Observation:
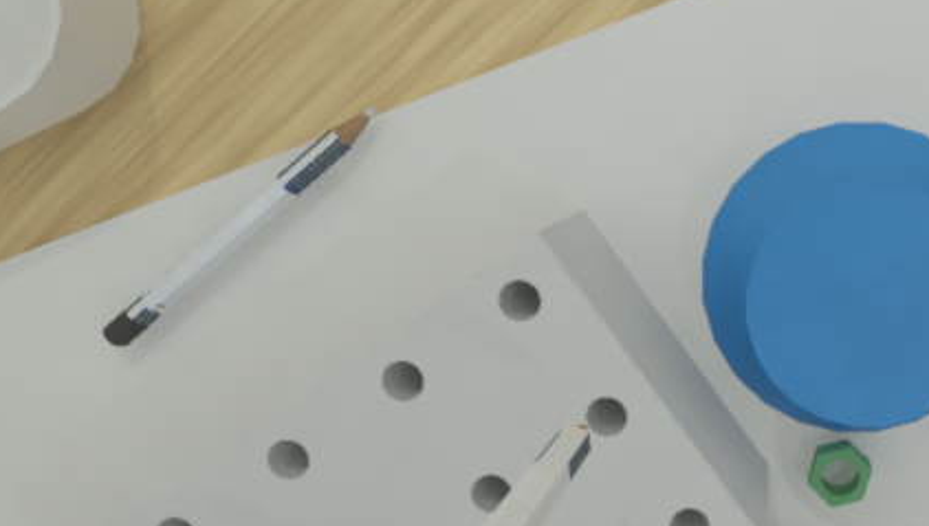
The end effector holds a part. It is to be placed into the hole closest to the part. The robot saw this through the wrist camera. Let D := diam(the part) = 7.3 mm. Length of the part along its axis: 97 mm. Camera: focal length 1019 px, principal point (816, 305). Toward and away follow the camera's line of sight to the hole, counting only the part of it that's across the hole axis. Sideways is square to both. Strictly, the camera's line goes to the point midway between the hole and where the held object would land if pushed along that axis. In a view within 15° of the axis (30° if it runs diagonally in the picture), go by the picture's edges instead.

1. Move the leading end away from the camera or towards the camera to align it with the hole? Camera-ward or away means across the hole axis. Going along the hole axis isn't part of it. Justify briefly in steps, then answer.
Leading end at (585, 425), hole at (606, 416)
Gap along the axis ≈ 22.9 mm
Pushed straight in, it lands at (604, 395)
Its miss has a component of 17.9 px towards the camera
Scale that way ≈ 4.22 px/mm
Offset = 17.9 / 4.22 = 4.2 mm
Answer: Away
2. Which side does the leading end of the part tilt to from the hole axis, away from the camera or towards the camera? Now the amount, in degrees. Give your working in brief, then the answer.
If it were straight, the part would be seen about 20° from end-on
It's seen about 18° from end-on
Its tail end leans 20 - 18 = 2° towards the camera, so its leading end points away from the camera
Answer: 2 degrees away
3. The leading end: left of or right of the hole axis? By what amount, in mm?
3.0 mm left
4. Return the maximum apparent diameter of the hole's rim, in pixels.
42
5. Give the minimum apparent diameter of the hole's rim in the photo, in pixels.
39
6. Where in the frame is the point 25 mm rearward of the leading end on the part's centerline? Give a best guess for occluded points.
(559, 461)
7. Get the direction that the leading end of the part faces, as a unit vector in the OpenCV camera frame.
[-0.04, -0.14, 0.99]
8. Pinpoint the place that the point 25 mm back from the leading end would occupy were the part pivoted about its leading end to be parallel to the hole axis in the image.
(559, 467)
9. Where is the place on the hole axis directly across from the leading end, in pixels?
(588, 449)
